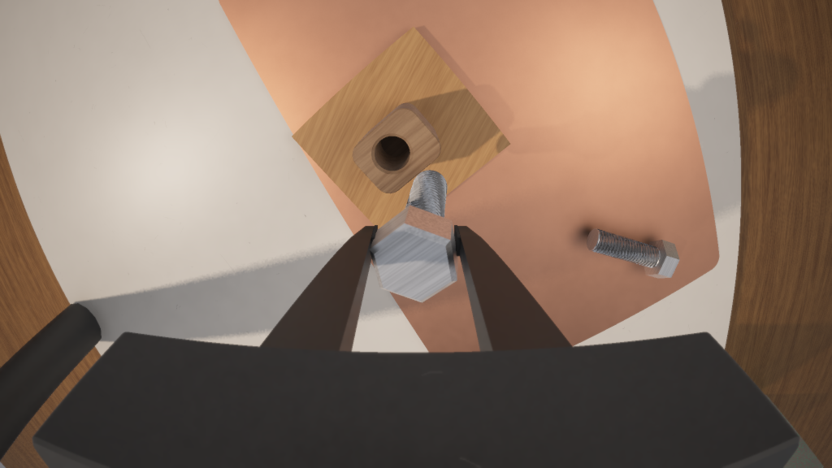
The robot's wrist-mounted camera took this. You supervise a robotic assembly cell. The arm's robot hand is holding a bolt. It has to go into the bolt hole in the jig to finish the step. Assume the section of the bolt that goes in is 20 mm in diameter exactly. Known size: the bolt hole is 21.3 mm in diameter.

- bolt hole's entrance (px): (392, 154)
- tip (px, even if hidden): (430, 185)
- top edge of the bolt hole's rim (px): (391, 136)
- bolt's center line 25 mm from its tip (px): (426, 202)
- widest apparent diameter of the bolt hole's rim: 36 px
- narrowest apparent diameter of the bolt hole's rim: 35 px
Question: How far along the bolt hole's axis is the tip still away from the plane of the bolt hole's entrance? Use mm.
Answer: Hard to tell from nearly end-on: probably 0 to 21 mm. A side view would settle it.
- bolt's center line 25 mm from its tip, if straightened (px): (431, 197)
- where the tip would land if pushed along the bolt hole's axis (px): (429, 181)
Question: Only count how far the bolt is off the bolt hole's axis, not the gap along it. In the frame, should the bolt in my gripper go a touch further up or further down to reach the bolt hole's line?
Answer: up
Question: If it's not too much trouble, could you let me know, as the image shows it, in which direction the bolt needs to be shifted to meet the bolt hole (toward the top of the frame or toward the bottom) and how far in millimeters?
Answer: Toward the top of the frame, 16.4 mm
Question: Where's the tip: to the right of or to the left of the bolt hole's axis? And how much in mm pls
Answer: 22.3 mm right
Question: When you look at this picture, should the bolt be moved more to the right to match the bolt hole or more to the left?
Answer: left
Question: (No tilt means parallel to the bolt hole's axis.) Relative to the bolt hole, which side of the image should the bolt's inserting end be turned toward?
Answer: Left
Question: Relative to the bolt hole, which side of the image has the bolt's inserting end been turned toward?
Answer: Right
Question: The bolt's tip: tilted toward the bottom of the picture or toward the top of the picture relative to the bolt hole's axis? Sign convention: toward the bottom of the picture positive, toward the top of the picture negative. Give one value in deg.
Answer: -6
